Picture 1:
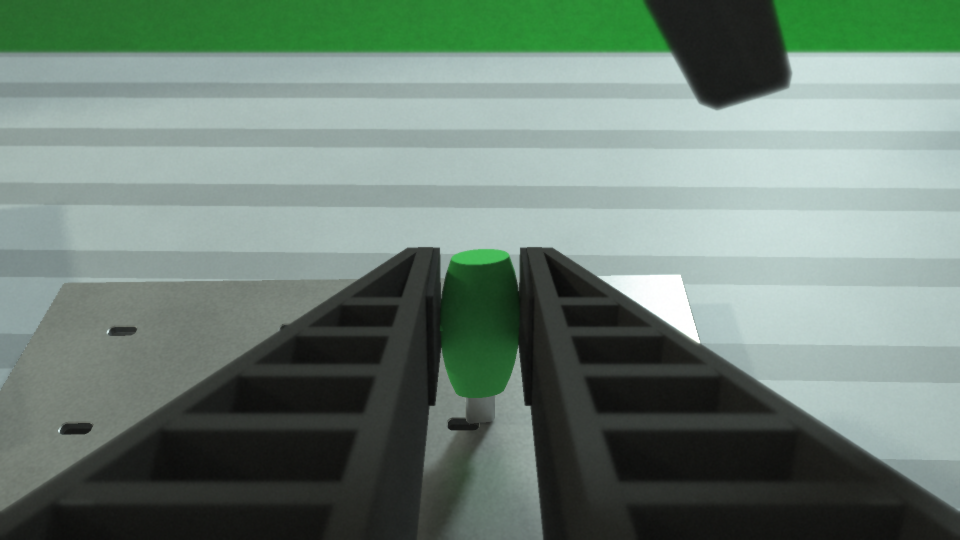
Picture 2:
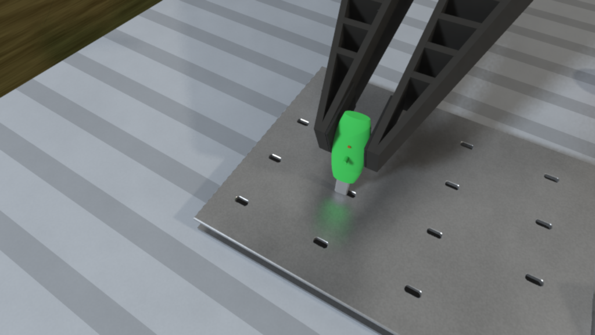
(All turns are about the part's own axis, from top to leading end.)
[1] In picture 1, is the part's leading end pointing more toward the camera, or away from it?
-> Away
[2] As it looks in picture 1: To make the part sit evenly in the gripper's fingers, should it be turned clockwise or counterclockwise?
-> Clockwise
